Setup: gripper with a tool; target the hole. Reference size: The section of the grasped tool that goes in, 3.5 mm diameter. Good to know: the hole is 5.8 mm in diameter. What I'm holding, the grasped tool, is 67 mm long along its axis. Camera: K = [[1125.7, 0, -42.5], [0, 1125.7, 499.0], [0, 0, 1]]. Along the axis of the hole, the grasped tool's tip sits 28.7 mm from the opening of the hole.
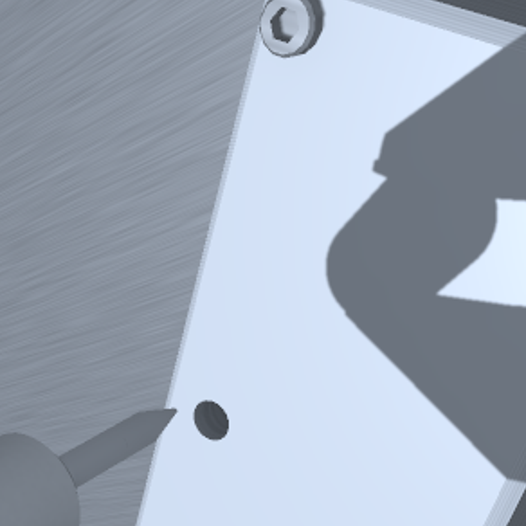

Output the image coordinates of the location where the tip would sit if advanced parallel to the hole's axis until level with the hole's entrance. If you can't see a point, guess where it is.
(322, 332)
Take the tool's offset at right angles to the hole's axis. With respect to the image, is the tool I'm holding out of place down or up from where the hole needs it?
up
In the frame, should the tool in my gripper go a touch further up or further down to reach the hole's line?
down
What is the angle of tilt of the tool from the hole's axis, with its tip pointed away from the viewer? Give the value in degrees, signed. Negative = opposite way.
1
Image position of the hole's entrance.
(211, 420)
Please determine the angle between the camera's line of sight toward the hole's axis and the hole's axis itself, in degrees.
42°
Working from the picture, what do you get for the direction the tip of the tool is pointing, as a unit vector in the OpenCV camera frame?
[0.71, -0.39, 0.59]
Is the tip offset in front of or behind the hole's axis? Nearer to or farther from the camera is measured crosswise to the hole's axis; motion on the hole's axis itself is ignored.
In front
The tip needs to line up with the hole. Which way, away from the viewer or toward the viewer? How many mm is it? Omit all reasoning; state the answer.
Away, 21.9 mm
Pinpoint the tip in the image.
(175, 410)
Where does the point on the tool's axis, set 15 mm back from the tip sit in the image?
(84, 462)
